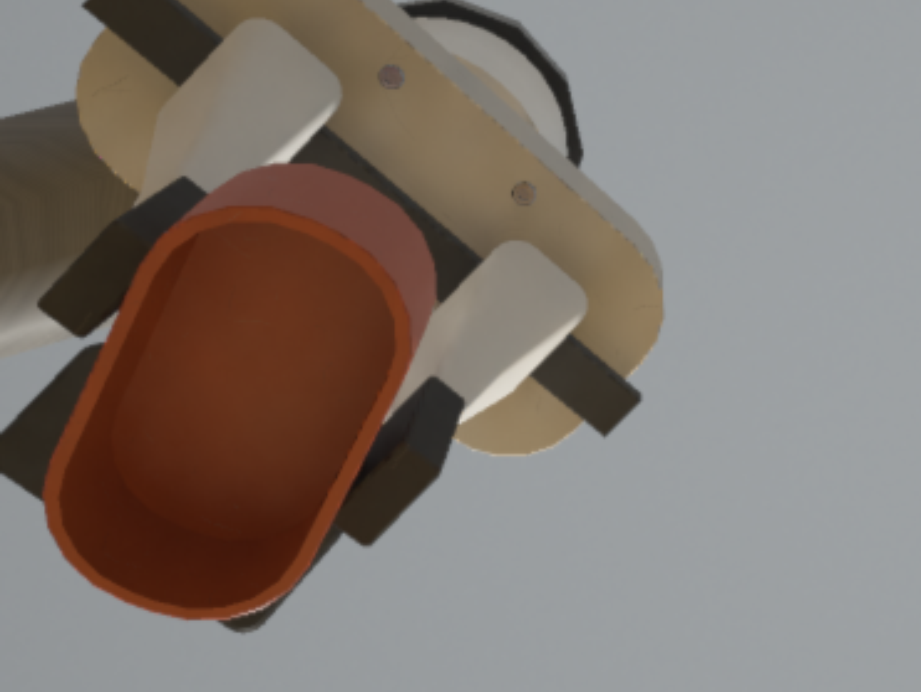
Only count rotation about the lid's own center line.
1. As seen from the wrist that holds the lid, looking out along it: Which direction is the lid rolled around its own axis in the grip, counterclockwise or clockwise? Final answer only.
Clockwise

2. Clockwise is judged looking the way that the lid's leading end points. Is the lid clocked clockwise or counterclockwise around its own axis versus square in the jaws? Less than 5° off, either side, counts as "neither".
Clockwise

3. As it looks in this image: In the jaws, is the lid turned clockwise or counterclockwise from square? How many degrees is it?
15° counterclockwise

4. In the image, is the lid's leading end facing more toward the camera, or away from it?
Toward

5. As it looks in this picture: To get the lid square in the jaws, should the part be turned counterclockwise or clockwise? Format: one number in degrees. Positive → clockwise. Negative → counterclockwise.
15
